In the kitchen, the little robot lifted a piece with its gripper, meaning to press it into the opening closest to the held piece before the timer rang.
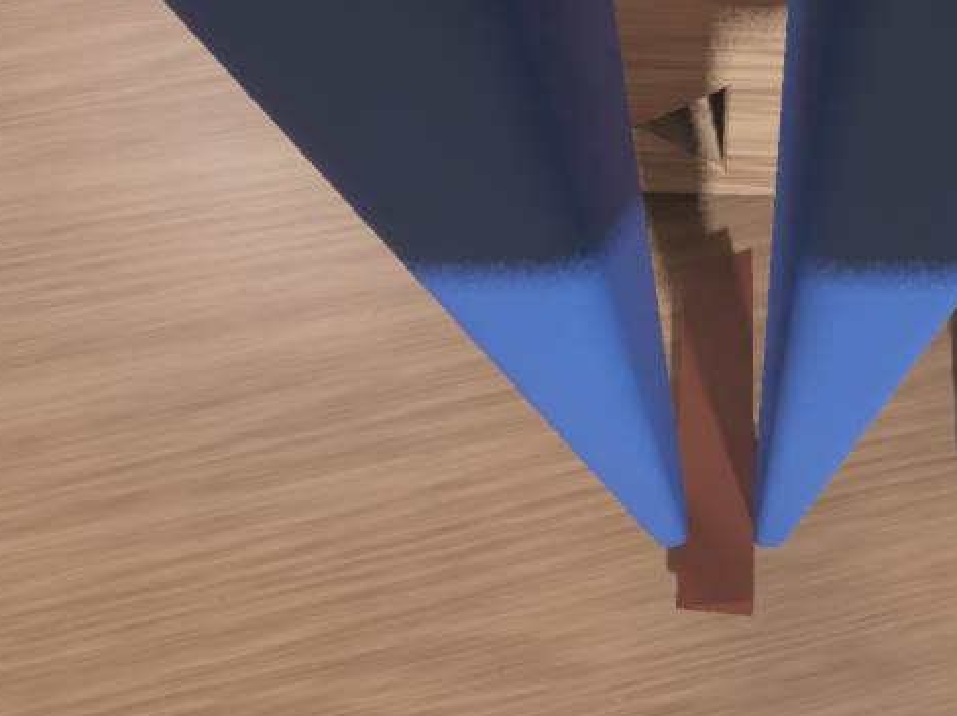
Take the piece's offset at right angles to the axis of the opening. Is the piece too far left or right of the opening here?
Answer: right

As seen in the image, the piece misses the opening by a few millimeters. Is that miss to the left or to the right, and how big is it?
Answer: To the right, 7 mm

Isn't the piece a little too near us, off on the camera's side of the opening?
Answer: No
